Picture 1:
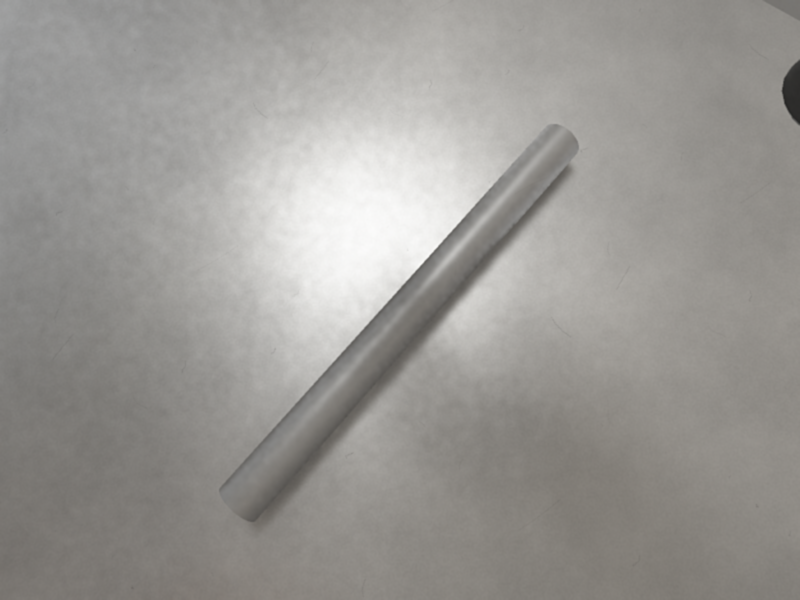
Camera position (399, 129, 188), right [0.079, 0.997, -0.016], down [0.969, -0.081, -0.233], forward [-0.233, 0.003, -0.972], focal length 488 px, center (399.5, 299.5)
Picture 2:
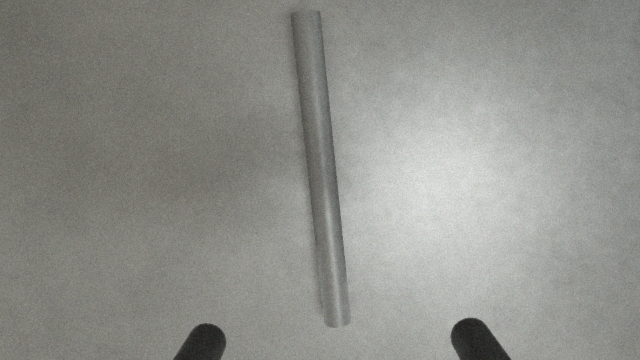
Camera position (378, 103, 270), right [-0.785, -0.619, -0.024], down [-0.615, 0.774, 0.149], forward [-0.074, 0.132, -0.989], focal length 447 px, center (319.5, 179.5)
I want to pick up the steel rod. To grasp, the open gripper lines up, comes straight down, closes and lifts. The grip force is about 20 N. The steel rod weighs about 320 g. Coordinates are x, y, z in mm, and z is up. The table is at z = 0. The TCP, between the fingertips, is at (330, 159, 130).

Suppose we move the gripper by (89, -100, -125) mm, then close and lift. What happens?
A finger catches its edge, and pushes it aside.
